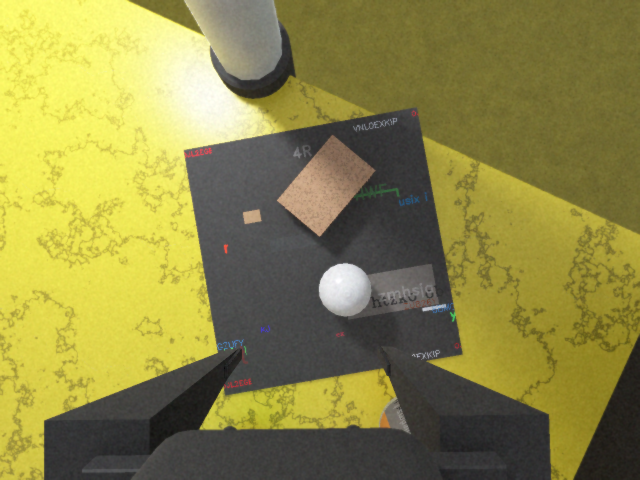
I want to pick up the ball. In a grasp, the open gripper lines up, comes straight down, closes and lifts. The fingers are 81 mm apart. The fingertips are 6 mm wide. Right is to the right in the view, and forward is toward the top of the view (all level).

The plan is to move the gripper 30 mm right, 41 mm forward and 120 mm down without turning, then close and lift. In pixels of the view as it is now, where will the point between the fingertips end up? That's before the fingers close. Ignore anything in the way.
(344, 267)

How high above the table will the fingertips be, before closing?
33 mm

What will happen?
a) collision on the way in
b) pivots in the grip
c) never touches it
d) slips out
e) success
d

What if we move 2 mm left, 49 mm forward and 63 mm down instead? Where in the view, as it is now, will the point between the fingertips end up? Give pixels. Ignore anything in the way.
(311, 263)

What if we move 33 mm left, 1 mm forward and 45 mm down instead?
(268, 327)

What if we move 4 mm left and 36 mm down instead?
(306, 333)
